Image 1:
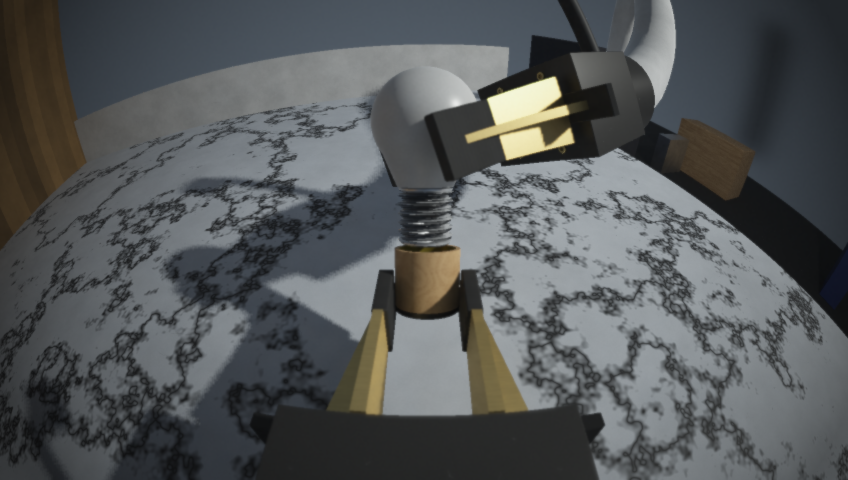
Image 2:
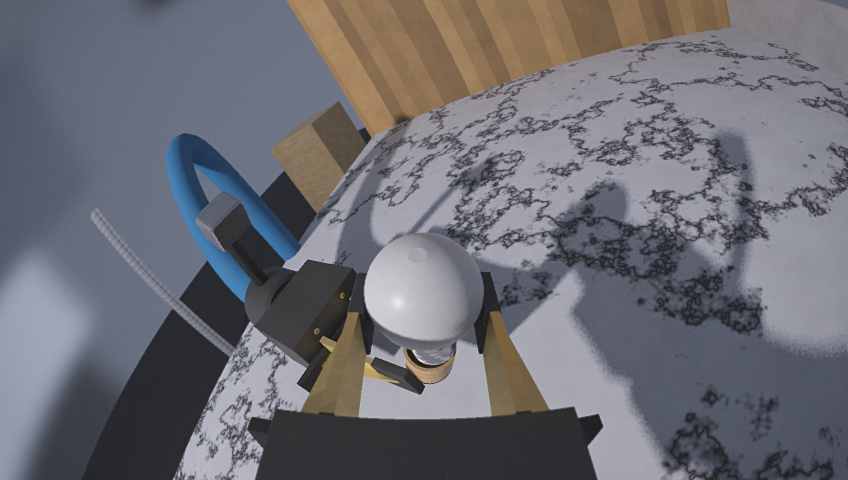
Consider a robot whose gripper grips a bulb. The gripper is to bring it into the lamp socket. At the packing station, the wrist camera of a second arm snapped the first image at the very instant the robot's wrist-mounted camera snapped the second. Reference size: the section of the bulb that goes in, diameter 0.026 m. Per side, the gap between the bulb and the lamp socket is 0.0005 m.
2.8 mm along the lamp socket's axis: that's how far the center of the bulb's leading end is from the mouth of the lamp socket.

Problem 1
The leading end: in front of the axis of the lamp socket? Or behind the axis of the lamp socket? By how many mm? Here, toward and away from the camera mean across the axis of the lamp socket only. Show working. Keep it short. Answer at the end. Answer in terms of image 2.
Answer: Image 2: leading end at [433, 344], lamp socket at [429, 346]
Image 1: leading end at [425, 241], lamp socket at [427, 247]
Let g be the gap along the axis, d the offset away from image 2's camera, and s the offset to the right in image 2
s ≈ 2.4 mm
In image 2 it looks 0.9 mm out along the axis: 0.35 g + 0.94 d - 0.02 s = 0.9
In image 1 it looks 3.1 mm out along the axis: 0.99 g - 0.06 d + 0.13 s = 3.1
Solving: g = 2.8 mm, d = 0.0 mm
=> 0.0 mm
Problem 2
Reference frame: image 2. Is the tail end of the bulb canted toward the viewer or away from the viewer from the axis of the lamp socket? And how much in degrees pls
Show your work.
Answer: If it were straight, the bulb would be seen about 21° from end-on
It's seen about 24° from end-on
Its tail end leans 24 - 21 = 3° away from the viewer, so its leading end points toward the viewer
=> 3° away
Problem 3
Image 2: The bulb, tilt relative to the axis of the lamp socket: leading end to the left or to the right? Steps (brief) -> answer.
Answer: Leading end at [433, 344]
50 mm back along its center line: [425, 299]
If it were straight, that would be at [436, 304]
The difference has a component of 11.2 px to the left
At about 2.31 px/mm, that's 11.2 / 2.31 = 4.8 mm
Its tail end leans asin(4.8 / 50) = 6° that way, so its leading end points to the right
=> right
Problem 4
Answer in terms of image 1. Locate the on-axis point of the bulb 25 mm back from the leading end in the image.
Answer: [425, 188]
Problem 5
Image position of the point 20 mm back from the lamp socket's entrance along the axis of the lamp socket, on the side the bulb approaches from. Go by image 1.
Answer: [427, 204]
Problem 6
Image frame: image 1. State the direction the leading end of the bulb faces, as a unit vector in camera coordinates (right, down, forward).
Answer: [0.00, 0.98, 0.21]
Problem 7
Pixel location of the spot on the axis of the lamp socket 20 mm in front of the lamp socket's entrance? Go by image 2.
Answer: [430, 332]
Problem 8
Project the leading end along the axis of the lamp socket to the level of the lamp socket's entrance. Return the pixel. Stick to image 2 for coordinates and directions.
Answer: [433, 346]
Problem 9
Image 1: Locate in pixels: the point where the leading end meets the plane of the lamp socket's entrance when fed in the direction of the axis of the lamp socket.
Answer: [425, 247]
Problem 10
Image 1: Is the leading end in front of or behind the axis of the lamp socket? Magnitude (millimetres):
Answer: 2.2 mm behind
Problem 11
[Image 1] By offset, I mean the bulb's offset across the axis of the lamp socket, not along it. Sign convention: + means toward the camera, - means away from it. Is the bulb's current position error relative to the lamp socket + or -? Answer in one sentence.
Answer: The error is -.
